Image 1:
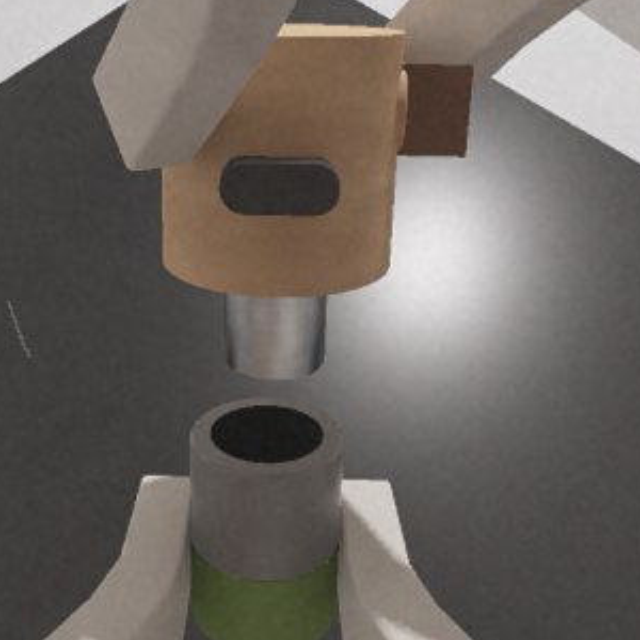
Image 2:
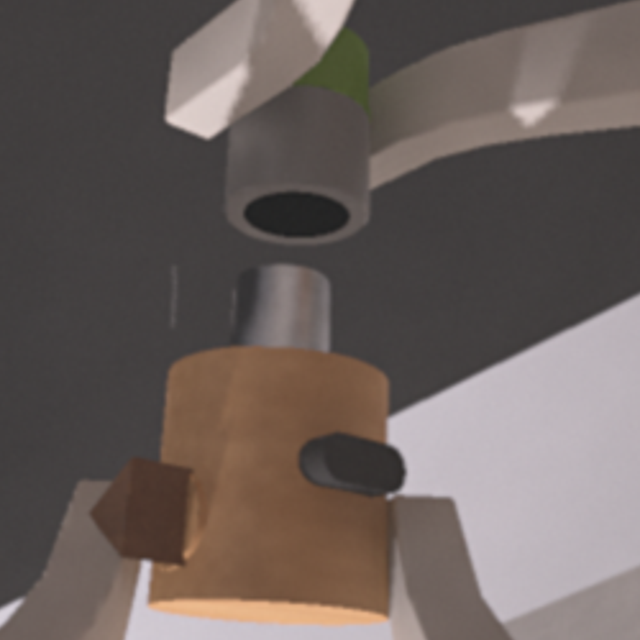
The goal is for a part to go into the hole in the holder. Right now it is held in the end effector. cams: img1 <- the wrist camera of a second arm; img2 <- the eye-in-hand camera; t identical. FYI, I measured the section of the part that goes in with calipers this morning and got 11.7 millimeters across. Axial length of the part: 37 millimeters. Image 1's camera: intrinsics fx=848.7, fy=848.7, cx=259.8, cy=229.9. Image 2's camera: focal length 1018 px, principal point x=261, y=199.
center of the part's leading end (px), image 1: x=274, y=359
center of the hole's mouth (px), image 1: x=266, y=432
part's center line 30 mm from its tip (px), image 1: x=280, y=100
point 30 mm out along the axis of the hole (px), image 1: x=271, y=183
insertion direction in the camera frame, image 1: [-0.01, 0.96, 0.28]
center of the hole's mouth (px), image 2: x=296, y=215
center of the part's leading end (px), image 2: x=282, y=282
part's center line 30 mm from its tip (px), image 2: x=270, y=540
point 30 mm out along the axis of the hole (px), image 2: x=288, y=458
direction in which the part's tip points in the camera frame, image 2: [0.05, -0.89, 0.45]
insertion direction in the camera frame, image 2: [0.04, -0.89, 0.45]
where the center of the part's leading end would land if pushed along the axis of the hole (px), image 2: x=285, y=218
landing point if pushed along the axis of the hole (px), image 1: x=272, y=426
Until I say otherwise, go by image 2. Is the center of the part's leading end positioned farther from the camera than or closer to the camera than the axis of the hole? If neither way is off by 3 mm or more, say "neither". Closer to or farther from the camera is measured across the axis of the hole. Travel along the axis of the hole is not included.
neither
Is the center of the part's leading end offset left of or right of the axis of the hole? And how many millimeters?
left, 1 mm
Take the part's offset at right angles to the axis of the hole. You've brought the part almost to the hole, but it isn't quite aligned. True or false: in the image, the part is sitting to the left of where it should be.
True
